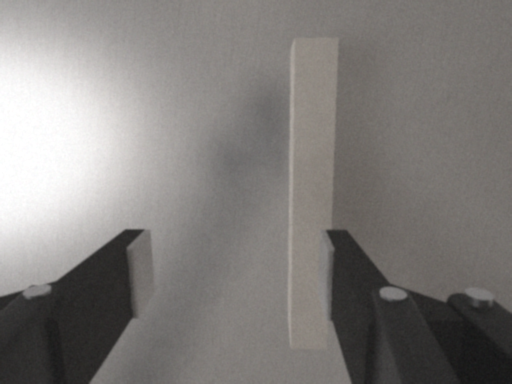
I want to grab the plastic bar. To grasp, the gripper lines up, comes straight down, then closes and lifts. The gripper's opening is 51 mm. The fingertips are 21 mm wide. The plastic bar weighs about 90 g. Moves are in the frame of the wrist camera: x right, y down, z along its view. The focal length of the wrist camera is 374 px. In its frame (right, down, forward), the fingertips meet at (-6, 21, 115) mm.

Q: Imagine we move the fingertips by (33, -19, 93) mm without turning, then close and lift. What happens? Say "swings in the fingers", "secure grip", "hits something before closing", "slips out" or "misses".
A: secure grip

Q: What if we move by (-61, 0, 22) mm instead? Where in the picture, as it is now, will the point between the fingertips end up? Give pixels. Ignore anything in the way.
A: (72, 250)

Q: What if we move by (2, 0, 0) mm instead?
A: (241, 261)

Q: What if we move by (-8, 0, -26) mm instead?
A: (196, 281)

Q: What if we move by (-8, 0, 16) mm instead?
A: (215, 252)

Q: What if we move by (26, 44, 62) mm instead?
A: (298, 330)

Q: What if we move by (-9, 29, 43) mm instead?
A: (218, 310)

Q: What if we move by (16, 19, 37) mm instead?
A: (280, 291)

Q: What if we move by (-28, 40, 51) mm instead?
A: (179, 330)
